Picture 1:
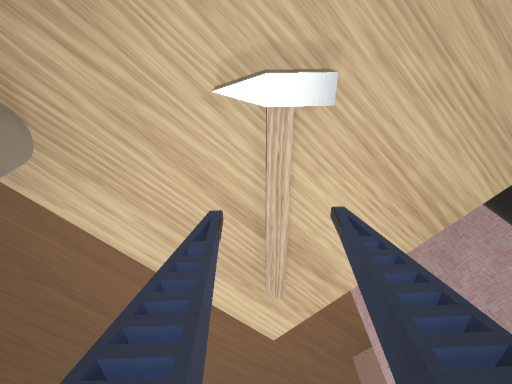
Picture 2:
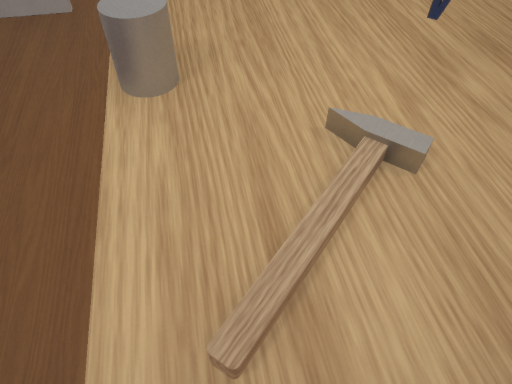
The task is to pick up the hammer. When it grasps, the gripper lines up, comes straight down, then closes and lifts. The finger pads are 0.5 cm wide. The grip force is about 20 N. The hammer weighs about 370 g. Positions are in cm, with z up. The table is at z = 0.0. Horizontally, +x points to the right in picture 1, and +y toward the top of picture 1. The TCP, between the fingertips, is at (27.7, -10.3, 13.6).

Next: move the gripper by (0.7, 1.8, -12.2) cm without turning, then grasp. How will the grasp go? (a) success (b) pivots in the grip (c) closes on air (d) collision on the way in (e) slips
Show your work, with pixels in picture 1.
Open fingertips: (243, 110) and (304, 109)
Their height above the table: 1.4 cm
Way in: clear.
The fingers overlap it by 0.4 cm from their tips.
Width at the pads: 2.1 cm
Once gripped, the pads press on it head-on.
Weight: about 370 g
Center of mass: (283, 108), 0.2 cm horizontally from the middle of where it's gripped
The pads can hold that.
Answer: a
